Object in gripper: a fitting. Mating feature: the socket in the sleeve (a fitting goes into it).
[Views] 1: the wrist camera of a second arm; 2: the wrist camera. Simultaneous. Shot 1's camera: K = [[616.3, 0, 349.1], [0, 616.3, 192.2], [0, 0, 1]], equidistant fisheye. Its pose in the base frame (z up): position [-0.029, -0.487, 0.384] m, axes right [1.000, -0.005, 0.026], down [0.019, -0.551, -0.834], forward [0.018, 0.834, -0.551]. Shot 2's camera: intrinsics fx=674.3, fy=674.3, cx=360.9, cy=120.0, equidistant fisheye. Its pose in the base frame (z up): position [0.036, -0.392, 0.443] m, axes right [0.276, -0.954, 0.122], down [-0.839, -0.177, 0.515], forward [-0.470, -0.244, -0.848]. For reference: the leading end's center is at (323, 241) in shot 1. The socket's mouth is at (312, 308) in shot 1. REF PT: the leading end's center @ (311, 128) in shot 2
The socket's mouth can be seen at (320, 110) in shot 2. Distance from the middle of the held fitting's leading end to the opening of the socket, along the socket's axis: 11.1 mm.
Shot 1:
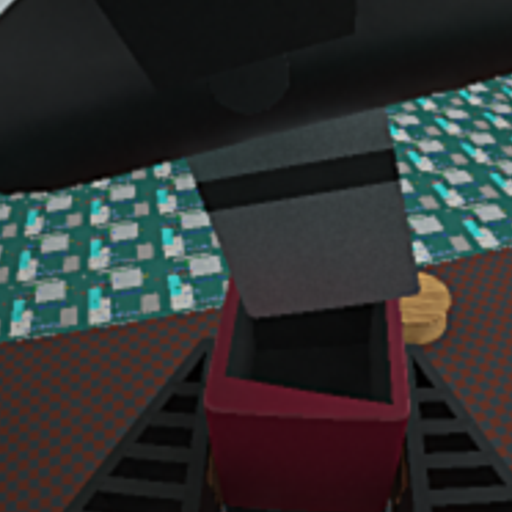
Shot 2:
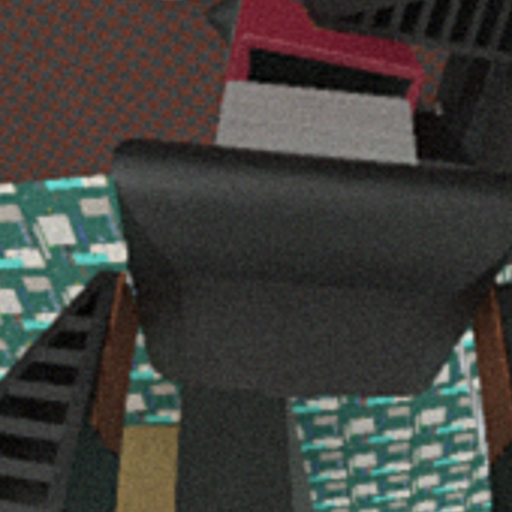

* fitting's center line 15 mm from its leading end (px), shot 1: (297, 152)
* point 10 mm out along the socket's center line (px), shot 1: (313, 259)
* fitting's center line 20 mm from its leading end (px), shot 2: (309, 206)
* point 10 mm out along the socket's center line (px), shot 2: (324, 134)
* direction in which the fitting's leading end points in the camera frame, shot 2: [-0.03, -0.69, 0.72]
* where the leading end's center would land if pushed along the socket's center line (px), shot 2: (308, 103)
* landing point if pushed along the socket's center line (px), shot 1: (320, 296)
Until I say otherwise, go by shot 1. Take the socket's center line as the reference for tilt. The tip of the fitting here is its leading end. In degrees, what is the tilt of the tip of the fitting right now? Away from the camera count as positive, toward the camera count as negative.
-2°
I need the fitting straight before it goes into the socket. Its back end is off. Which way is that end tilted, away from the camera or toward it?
Away from the camera.
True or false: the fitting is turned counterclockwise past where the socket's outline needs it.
True
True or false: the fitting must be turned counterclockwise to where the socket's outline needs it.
False
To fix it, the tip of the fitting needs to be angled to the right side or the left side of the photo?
It needs to be angled to the left side.
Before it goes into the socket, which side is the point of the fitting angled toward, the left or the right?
It's angled toward the right.
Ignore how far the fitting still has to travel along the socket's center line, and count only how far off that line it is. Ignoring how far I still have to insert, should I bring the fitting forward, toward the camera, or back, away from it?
I should bring it forward.
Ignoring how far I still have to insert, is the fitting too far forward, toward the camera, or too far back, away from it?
It's too far back.
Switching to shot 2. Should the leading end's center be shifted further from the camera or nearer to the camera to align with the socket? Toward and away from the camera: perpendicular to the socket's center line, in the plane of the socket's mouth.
further
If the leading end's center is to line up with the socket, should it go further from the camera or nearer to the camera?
further
